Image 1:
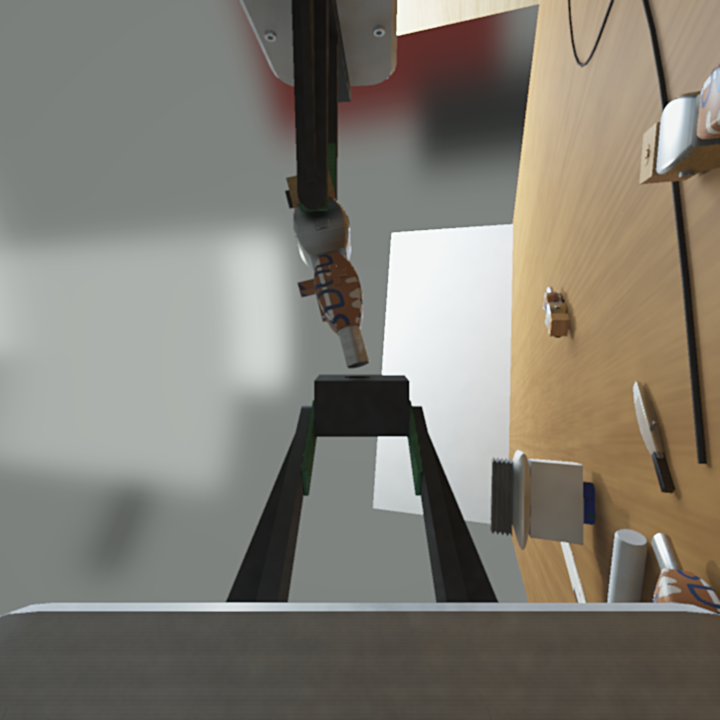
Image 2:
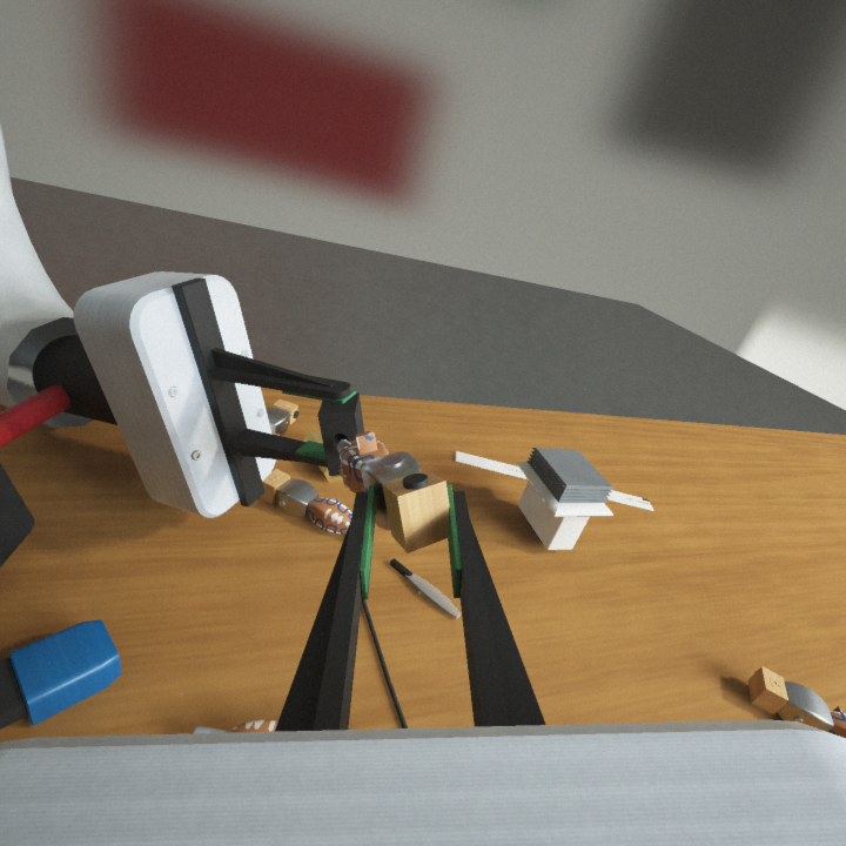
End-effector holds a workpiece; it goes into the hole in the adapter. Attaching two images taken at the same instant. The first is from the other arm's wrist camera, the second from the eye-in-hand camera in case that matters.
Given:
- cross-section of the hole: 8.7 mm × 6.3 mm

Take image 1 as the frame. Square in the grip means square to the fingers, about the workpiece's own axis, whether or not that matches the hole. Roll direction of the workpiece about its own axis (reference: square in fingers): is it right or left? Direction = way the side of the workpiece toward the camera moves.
Right

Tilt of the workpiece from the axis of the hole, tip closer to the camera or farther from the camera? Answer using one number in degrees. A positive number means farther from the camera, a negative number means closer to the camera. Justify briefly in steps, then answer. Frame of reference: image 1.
If it were straight, the workpiece would be seen about 84° from end-on
It's seen about 109° from end-on
Its back end leans 109 - 84 = 25° farther from the camera, so its tip points closer to the camera
So: -25

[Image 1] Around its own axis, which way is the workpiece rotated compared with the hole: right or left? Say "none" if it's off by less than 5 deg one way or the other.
none

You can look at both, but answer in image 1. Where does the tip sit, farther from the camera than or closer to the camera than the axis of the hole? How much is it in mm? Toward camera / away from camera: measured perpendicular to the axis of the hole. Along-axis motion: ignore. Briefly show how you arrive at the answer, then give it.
Image 1: tip at [358, 364], hole at [357, 377]
Image 2: tip at [344, 448], hole at [341, 442]
Let g be the gap along the axis, d the offset away from image 1's camera, and s the offset to the right in image 1
s ≈ 0.4 mm
In image 1 it looks 4.1 mm out along the axis: 0.99 g + 0.13 d = 4.1
In image 2 it looks 1.7 mm across the axis (right is positive): 0.94 d + 0.33 s = 1.7
Solving: g = 3.9 mm, d = 1.7 mm
So: Farther, 1.7 mm
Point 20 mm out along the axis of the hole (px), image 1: [357, 316]
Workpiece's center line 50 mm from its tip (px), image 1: [325, 243]
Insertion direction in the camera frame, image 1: [0.00, 0.99, 0.10]
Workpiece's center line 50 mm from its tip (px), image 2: [388, 485]
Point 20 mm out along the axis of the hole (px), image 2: [334, 470]
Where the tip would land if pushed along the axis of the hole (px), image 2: [345, 443]
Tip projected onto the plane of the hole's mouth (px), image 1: [358, 376]

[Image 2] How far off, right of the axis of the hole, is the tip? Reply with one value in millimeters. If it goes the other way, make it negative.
1.7

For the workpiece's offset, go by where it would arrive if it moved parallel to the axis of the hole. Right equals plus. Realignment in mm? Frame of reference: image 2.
-1.7 mm
